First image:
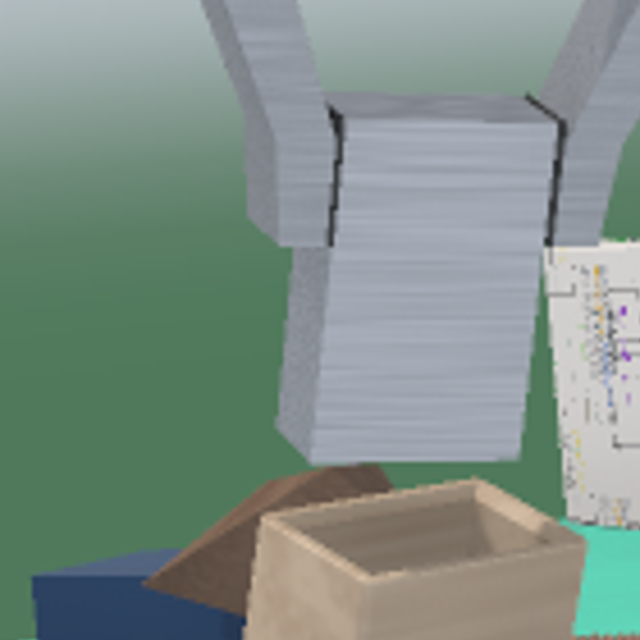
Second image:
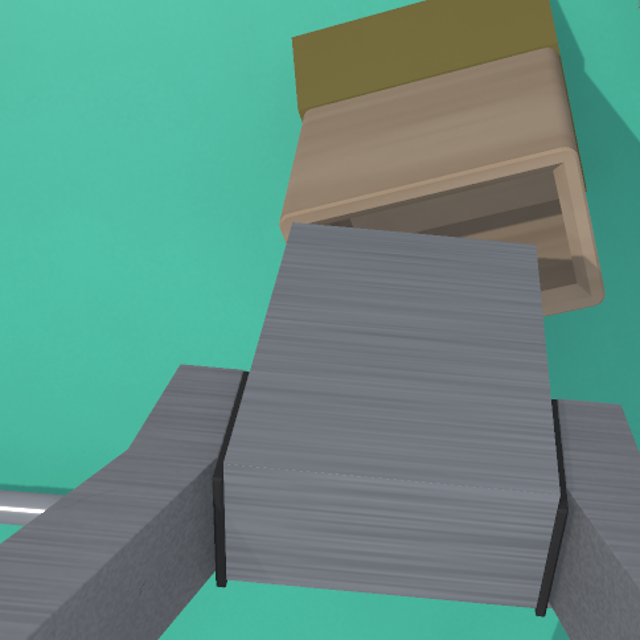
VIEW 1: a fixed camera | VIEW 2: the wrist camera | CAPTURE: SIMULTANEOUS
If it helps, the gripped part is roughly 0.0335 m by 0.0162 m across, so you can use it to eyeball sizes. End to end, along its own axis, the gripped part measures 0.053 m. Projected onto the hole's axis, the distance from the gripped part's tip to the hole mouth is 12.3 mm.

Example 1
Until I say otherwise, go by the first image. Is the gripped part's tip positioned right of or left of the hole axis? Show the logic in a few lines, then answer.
Tip at (397, 444), hole at (426, 527)
Gap along the axis ≈ 12.3 mm
Pushed straight in, it lands at (386, 518)
Its miss has a component of 41.1 px left
Scale that way ≈ 6.55 px/mm
Offset = 41.1 / 6.55 = 6.3 mm
Answer: left
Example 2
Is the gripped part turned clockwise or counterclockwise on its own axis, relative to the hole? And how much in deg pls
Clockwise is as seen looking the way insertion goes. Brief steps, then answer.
Across its tip, its midline runs from (293, 445) to (499, 442)
Matched to the hole, that would run from (311, 458) to (480, 430)
So it's rolled about 20° clockwise
Answer: clockwise, 20°
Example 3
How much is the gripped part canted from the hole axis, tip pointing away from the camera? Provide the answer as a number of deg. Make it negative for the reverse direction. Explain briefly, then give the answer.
If it were straight, the gripped part would be seen about 70° from end-on
It's seen about 72° from end-on
Its rear end leans 72 - 70 = 2° away from the camera, so its tip points toward the camera
Answer: -2
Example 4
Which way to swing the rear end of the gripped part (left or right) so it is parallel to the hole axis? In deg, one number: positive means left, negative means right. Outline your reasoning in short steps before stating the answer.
Tip at (397, 444)
50 mm back along its center line: (431, 123)
If it were straight, that would be at (445, 129)
The difference has a component of 14.2 px left
At about 6.79 px/mm, that's 14.2 / 6.79 = 2.1 mm
Its rear end leans asin(2.1 / 50) = 2° that way, so its tip points right
Answer: -2
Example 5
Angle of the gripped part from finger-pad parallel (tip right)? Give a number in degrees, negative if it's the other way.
0
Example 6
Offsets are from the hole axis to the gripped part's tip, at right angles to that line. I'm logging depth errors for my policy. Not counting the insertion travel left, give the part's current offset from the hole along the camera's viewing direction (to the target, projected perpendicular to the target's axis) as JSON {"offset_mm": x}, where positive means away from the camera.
{"offset_mm": 1.1}
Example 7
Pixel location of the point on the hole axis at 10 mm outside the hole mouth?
(436, 467)
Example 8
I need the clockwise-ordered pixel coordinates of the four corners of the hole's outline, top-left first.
(291, 519), (476, 488), (559, 535), (373, 569)
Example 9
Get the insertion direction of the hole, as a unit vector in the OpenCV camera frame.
[-0.16, 0.91, 0.39]
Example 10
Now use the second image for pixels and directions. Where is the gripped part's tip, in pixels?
(409, 284)
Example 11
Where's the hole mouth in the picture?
(445, 262)
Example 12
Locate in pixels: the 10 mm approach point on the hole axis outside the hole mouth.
(444, 299)
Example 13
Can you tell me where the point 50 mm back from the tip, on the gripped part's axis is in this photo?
(387, 522)
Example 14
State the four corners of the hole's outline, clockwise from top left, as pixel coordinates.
(308, 234), (553, 176), (578, 289), (348, 339)
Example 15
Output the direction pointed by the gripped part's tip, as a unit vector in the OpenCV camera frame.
[0.06, -0.60, 0.80]
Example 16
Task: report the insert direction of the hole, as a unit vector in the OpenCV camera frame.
[0.04, -0.64, 0.77]
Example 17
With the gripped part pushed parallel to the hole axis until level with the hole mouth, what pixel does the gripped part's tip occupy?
(411, 239)
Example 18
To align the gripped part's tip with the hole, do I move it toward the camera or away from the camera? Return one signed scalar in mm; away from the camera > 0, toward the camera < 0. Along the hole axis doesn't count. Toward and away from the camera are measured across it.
3.8
